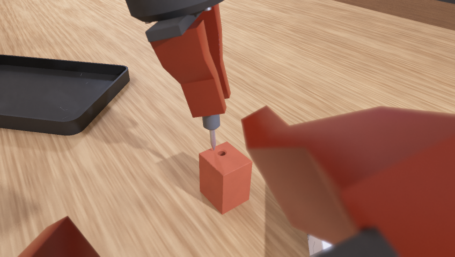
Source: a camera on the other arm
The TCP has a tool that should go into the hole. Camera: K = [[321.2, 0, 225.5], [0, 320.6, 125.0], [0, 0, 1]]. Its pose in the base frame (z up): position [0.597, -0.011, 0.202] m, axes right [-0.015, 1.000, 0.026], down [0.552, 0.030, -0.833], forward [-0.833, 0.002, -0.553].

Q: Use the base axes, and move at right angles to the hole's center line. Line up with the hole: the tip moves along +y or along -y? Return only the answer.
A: +y

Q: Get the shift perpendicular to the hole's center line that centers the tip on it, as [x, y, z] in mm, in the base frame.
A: [0.8, 6.2, 0.0]

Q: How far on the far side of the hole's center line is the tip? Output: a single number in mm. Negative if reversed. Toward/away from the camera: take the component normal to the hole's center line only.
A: 1

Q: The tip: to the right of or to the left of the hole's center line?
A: left

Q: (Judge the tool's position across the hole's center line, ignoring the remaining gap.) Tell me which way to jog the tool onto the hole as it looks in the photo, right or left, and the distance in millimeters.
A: Right, 6 millimeters

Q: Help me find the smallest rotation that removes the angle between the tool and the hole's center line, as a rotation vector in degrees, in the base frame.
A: [-4, 1, 0]

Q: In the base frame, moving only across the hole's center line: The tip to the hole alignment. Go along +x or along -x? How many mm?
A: +x, 1 mm

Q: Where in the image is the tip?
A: [213, 150]

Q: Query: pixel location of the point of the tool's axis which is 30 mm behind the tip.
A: [211, 118]

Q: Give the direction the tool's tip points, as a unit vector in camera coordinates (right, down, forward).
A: [0.05, 0.85, 0.53]

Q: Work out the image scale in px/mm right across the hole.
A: 1.3

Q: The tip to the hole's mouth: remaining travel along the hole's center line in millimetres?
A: 1 mm

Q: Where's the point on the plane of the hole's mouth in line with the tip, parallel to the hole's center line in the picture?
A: [213, 151]
